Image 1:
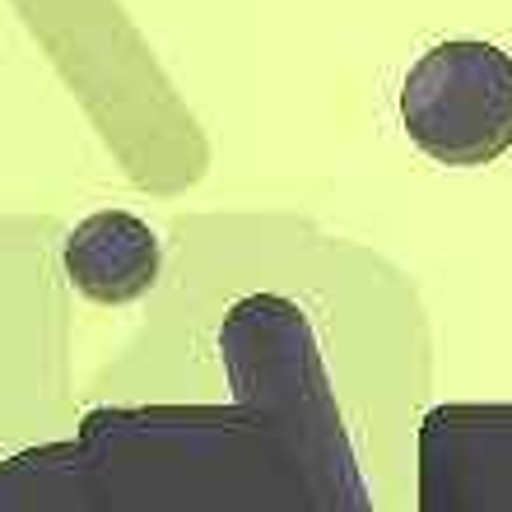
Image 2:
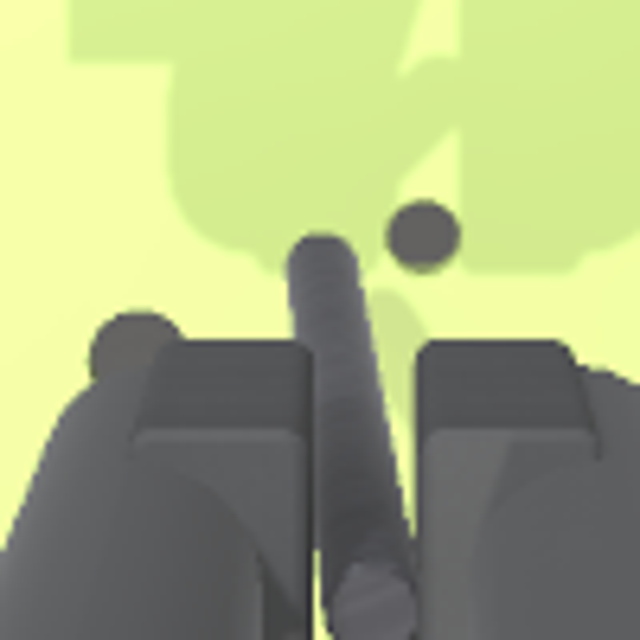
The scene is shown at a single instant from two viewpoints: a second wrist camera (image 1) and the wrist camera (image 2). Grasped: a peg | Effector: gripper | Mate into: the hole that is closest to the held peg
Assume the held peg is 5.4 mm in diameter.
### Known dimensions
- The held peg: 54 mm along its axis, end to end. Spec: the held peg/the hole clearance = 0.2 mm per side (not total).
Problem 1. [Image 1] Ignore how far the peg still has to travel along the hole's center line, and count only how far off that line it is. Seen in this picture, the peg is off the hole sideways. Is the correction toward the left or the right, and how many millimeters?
Toward the left, 7 mm
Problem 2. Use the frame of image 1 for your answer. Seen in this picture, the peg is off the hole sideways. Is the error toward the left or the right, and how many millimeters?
Toward the right, 7 mm
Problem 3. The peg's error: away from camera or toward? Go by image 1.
Away from the camera.
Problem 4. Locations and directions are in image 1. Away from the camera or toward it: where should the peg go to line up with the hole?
Toward it
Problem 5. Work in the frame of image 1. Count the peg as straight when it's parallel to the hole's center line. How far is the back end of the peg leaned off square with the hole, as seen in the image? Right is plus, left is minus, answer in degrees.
-2°
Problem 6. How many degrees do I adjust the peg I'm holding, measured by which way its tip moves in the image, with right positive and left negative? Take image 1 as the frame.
-2°
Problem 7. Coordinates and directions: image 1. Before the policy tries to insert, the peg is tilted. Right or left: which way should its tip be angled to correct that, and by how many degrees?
Left, 2 degrees
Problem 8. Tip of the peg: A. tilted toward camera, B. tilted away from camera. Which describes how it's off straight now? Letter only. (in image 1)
B
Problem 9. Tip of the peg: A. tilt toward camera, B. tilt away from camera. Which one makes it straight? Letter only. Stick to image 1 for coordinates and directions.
A
